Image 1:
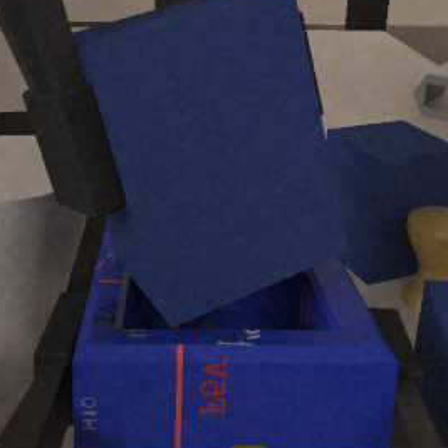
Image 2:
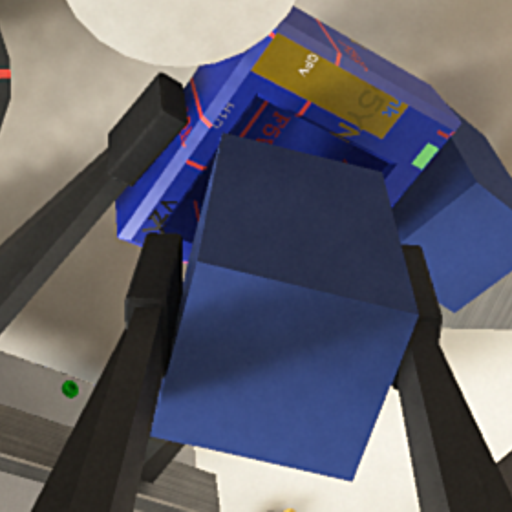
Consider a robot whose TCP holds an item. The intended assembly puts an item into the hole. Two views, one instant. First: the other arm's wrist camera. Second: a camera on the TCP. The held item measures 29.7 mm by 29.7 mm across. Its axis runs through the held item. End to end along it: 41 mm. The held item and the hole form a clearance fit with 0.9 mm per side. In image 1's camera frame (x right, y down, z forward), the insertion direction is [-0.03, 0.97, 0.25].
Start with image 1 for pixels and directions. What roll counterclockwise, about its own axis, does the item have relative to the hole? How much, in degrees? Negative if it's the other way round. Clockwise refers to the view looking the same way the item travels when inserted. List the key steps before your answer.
Across its leading end, its midline runs from (142, 290) to (302, 224)
Matched to the hole, that would run from (138, 277) to (312, 234)
So it's rolled about 19° counterclockwise
Answer: 19
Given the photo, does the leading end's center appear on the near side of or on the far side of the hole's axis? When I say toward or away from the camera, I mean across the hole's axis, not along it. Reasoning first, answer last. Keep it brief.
Image 1: leading end at (225, 256), hole at (220, 279)
Image 2: leading end at (281, 222), hole at (279, 196)
Let g be the gap along the axis, d the offset away from image 1's camera, and s the offset to the right in image 1
s ≈ 0.5 mm
In image 1 it looks 3.8 mm out along the axis: 0.9 g + 0.43 d = 3.8
In image 2 it looks -1.4 mm across the axis (right is positive): 0.83 d + 0.55 s = -1.4
Solving: g = 5.2 mm, d = -2.0 mm
Answer: near side
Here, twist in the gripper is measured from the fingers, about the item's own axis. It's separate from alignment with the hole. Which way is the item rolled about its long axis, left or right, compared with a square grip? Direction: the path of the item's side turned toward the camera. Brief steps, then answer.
Across its leading end, its midline runs from (142, 290) to (302, 224)
Square in the fingers, that would run from (150, 296) to (291, 220)
So it's rolled about 13° left
Answer: left
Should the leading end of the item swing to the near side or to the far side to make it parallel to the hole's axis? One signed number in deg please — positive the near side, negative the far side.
2
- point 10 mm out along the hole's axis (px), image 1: (223, 224)
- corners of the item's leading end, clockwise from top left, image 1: (118, 260), (264, 203), (349, 251), (171, 328)
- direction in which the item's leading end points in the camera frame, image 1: [0.24, 0.93, 0.26]
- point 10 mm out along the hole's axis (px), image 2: (292, 230)
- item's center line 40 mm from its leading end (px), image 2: (279, 374)
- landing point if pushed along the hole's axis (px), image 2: (275, 205)
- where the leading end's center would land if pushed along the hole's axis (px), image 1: (223, 285)
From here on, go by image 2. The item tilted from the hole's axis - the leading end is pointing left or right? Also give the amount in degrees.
right, 10°
